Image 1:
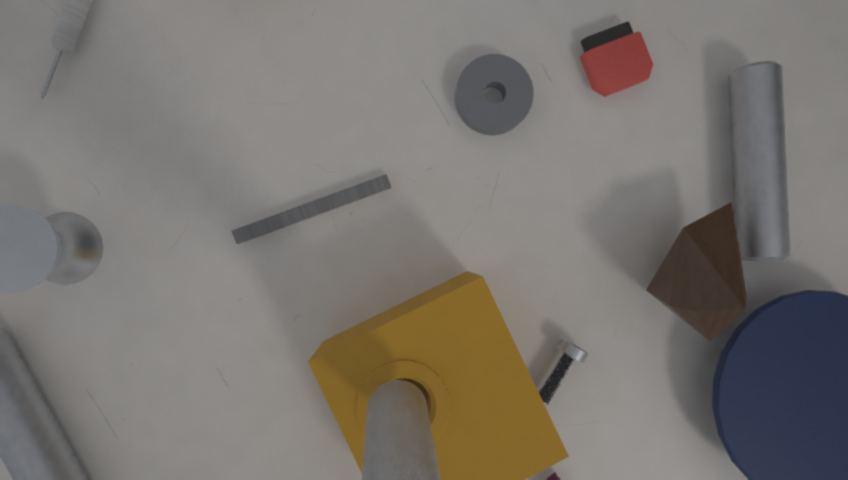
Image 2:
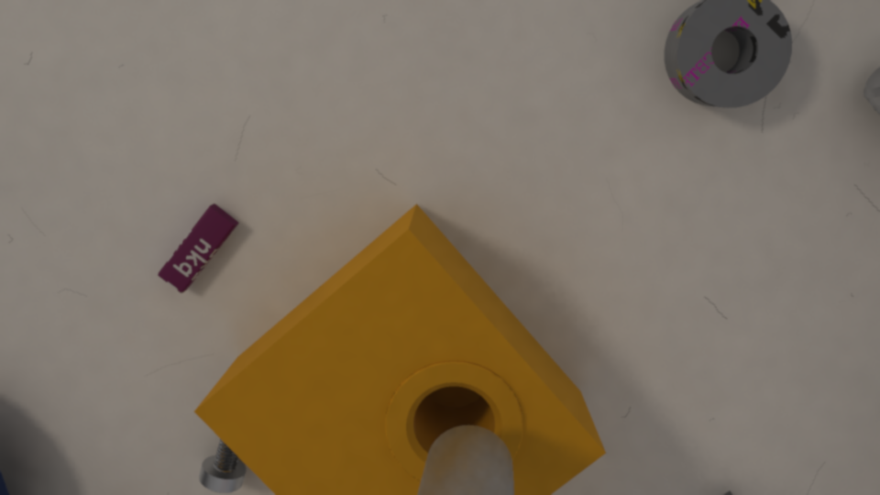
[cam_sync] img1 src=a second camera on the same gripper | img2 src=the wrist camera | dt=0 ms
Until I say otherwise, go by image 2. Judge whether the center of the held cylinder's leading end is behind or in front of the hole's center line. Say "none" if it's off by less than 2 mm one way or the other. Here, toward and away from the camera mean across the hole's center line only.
Behind
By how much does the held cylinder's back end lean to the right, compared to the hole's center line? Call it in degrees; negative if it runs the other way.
-3
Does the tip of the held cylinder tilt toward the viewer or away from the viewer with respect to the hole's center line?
Away
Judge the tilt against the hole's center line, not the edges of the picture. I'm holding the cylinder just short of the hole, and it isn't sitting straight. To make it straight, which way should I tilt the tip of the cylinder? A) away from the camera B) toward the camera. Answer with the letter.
B
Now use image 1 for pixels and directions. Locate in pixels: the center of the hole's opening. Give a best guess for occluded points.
(403, 407)
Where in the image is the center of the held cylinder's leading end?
(396, 406)
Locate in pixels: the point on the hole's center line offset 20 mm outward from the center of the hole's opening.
(404, 424)
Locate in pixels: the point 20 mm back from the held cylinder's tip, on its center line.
(398, 432)
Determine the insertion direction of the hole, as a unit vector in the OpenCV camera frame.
[-0.06, 0.01, 1.00]
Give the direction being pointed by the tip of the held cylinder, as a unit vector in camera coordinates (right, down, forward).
[-0.08, -0.13, 0.99]
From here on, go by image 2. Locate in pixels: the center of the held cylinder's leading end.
(469, 464)
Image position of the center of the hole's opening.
(454, 427)
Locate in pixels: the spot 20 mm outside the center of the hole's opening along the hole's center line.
(454, 461)
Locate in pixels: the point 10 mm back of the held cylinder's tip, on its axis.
(468, 478)
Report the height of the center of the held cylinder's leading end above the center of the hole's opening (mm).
13.9
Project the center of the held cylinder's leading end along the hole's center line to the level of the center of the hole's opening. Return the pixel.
(468, 441)
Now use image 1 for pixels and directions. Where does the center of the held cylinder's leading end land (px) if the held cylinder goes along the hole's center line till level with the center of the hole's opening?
(396, 395)
